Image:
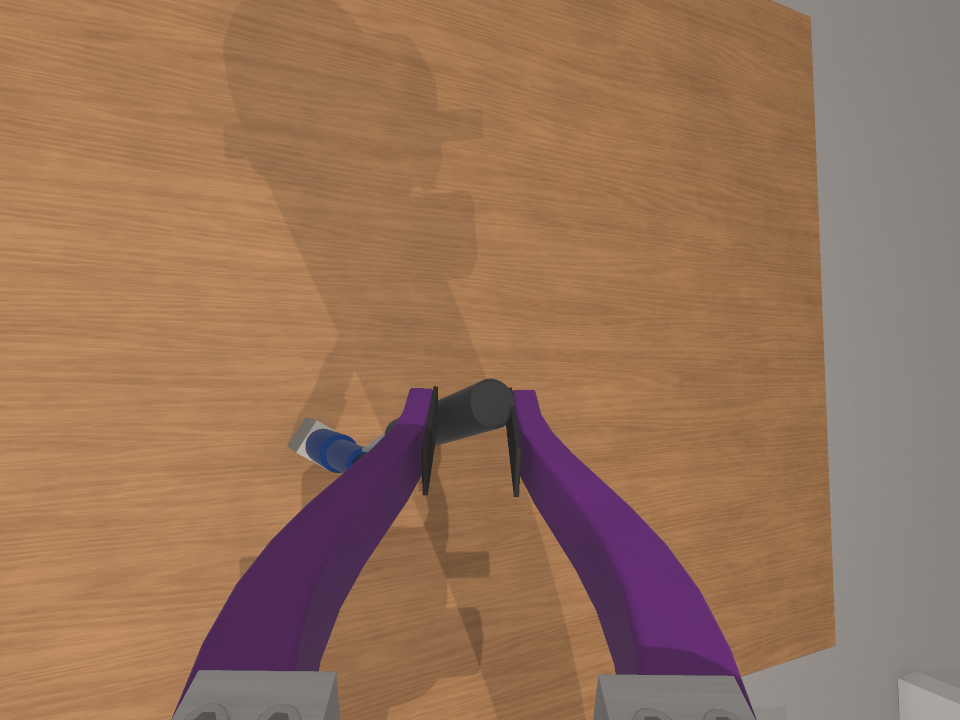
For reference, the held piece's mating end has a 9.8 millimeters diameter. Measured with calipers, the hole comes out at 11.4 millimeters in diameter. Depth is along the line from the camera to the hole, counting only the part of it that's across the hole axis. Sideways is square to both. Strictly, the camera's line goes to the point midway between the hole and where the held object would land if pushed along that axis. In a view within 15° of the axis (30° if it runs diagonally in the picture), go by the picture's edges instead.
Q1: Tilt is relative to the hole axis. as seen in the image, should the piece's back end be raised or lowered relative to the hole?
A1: it should be lowered.
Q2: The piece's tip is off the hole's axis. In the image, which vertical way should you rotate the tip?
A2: Up
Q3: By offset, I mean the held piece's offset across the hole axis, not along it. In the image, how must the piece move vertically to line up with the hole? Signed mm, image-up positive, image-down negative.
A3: -6.2 mm
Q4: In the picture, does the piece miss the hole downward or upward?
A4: It misses upward in the picture.
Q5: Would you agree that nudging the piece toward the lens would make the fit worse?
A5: Yes
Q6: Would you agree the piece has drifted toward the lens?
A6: Yes
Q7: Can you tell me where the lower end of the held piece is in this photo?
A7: (364, 450)
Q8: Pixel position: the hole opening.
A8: (363, 465)
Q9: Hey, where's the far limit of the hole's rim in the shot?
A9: (375, 470)
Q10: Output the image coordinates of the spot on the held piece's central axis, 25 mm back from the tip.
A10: (382, 443)
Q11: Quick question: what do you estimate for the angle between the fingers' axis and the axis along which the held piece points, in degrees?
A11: 44
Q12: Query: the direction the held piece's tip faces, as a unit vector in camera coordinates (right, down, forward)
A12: [-0.47, 0.24, 0.85]
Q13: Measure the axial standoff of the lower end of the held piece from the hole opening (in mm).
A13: 0.7
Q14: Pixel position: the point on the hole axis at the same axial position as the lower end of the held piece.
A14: (364, 465)
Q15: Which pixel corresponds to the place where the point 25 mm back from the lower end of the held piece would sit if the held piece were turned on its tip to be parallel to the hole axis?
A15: (379, 455)
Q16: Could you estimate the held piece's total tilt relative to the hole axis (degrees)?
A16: 12
